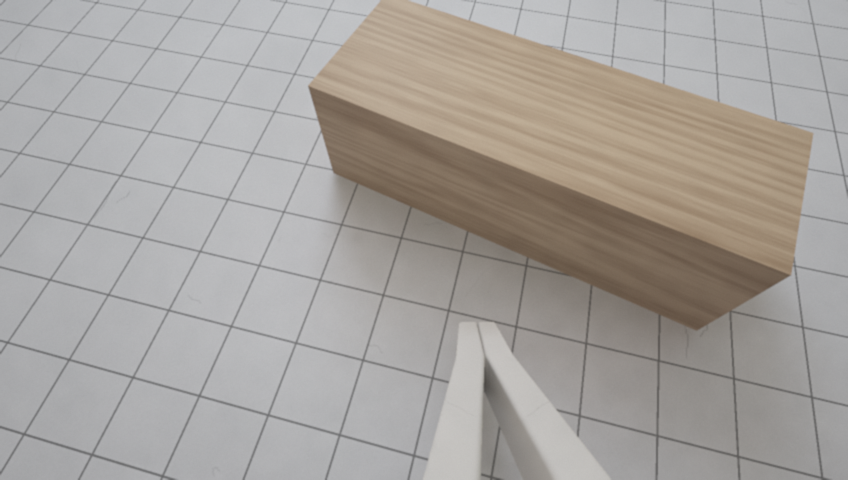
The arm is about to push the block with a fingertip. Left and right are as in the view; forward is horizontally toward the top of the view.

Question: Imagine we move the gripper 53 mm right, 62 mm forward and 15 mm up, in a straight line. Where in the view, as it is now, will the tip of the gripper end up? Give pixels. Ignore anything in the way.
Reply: (637, 135)

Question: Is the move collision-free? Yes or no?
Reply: No
